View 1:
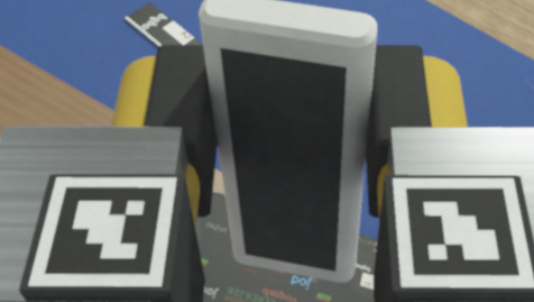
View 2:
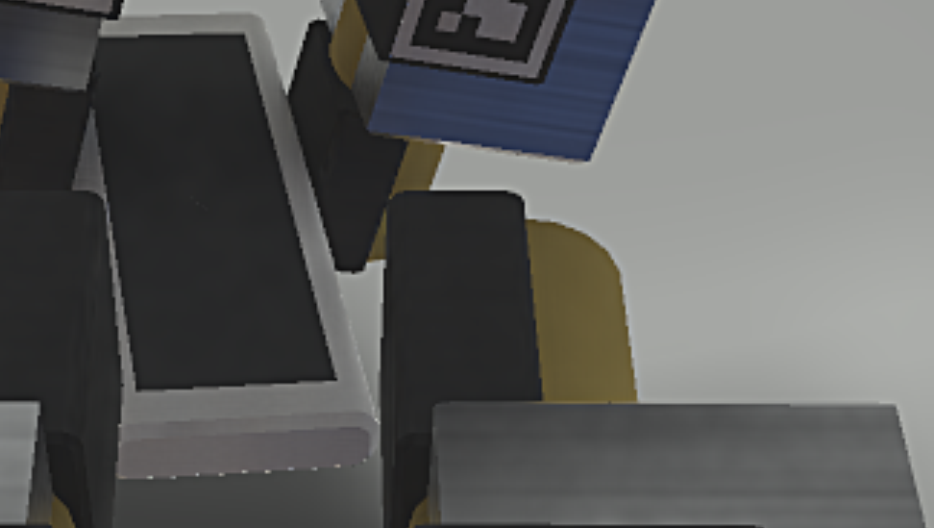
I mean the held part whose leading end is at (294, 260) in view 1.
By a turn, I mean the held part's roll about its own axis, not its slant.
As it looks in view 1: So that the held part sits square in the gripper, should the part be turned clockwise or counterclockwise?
counterclockwise
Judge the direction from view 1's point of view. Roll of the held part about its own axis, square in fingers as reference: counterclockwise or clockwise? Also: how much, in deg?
clockwise, 12 degrees
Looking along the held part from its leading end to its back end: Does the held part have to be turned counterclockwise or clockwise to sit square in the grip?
clockwise
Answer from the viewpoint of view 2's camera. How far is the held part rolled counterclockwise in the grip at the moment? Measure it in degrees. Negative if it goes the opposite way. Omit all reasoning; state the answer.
12
